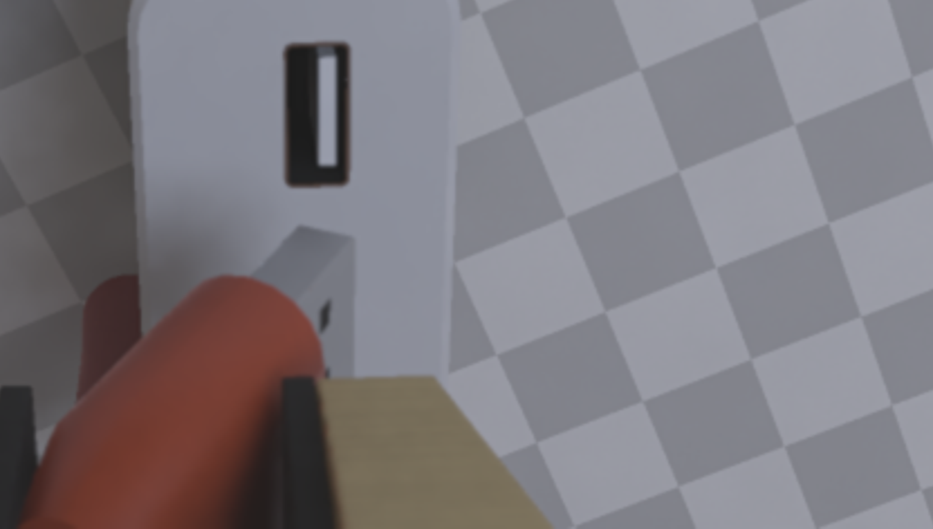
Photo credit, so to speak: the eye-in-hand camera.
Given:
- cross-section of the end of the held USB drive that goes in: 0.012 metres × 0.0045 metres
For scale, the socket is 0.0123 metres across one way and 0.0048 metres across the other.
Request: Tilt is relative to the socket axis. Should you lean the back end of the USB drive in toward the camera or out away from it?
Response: away
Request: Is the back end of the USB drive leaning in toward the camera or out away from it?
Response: toward
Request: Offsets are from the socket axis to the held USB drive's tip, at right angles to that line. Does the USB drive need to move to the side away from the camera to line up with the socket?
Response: No
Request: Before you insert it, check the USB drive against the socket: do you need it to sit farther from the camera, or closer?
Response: Closer
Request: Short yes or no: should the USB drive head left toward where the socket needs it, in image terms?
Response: No
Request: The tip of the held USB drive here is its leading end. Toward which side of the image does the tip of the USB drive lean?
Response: Right
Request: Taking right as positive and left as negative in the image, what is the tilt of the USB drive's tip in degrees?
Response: 28°
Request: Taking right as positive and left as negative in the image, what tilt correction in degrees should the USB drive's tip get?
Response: -28°
